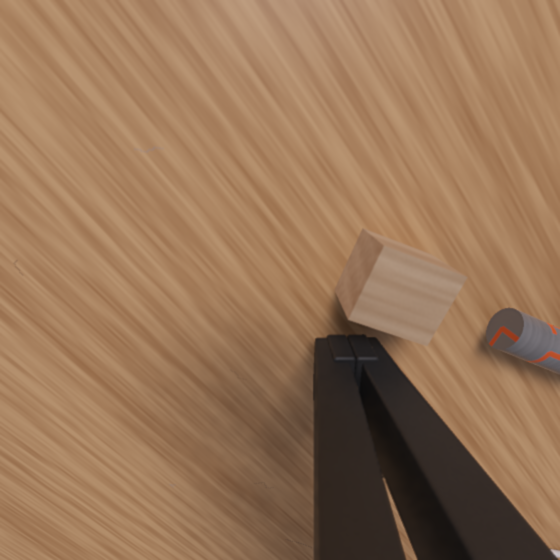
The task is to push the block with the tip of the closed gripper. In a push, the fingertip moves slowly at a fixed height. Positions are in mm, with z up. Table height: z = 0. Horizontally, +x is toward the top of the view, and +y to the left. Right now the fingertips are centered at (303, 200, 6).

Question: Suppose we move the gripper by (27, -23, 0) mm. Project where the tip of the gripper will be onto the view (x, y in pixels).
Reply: (414, 295)

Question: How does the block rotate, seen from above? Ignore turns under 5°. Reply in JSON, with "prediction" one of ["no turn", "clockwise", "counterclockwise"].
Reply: {"prediction": "counterclockwise"}
